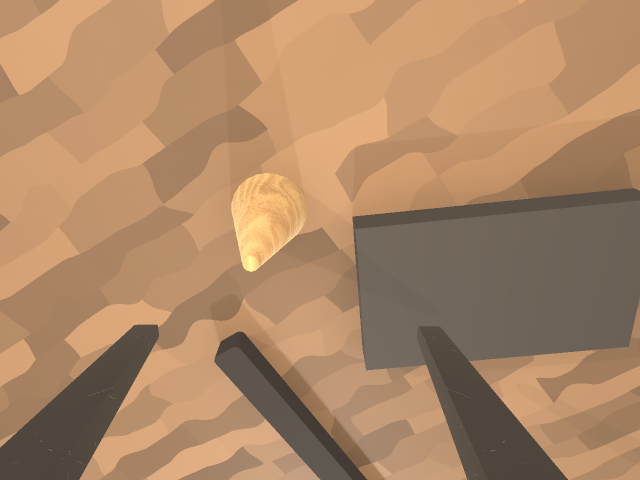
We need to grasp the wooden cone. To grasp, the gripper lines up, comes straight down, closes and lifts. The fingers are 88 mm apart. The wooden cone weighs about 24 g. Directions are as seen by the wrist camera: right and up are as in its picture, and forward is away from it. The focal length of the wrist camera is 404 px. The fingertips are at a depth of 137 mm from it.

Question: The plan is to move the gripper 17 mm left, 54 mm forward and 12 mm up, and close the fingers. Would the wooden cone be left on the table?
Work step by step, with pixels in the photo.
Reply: Open fingertips: (168, 279) and (354, 280)
Their height above the table: 49 mm
Way in: clear.
Between the pads: nothing. They close 7 mm to the side of it.
Answer: Yes.
